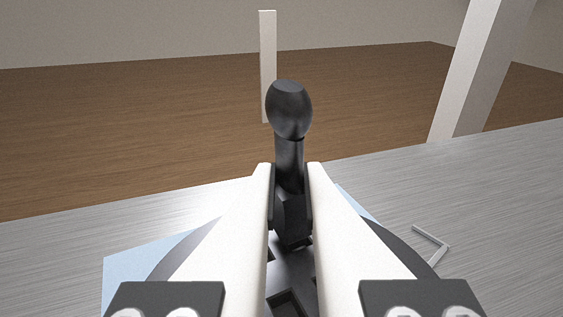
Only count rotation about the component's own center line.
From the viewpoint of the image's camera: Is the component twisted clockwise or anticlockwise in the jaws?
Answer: anticlockwise
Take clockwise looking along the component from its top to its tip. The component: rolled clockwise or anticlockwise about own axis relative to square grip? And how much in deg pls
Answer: anticlockwise, 26 degrees
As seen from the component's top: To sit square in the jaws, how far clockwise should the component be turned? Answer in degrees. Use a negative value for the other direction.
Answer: 26
